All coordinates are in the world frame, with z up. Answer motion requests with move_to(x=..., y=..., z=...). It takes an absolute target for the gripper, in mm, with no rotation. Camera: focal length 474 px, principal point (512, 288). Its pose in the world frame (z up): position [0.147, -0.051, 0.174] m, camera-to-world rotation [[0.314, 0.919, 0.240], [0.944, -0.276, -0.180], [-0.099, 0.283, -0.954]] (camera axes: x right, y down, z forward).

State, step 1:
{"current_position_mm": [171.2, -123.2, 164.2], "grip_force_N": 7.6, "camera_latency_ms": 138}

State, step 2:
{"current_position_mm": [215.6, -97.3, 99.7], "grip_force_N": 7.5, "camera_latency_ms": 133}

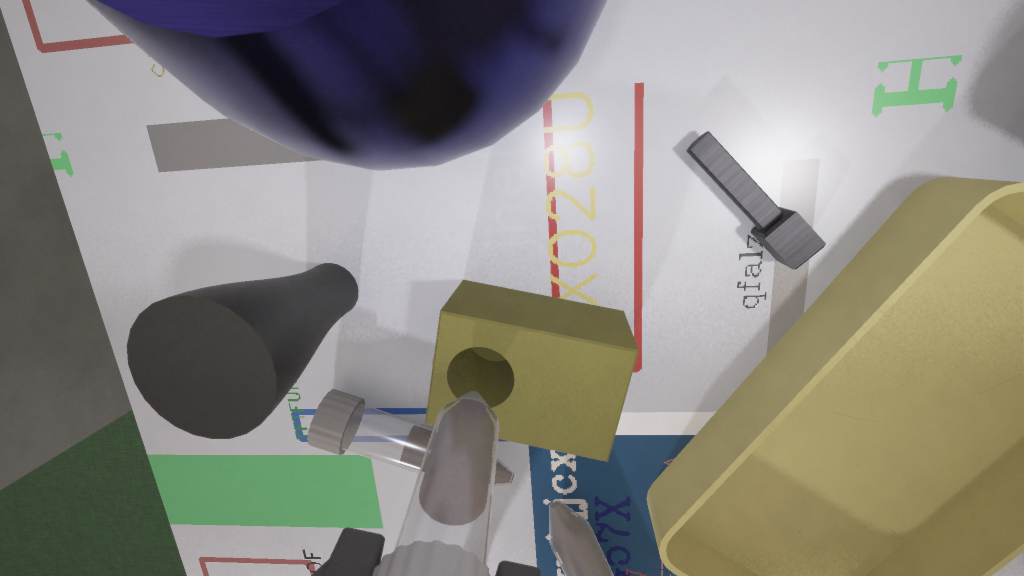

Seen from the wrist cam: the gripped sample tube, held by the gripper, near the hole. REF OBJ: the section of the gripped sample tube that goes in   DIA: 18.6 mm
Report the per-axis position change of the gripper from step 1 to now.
[44.4, 25.9, -64.5]

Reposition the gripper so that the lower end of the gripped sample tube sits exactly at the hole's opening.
move_to(x=210.6, y=-93.4, z=98.1)
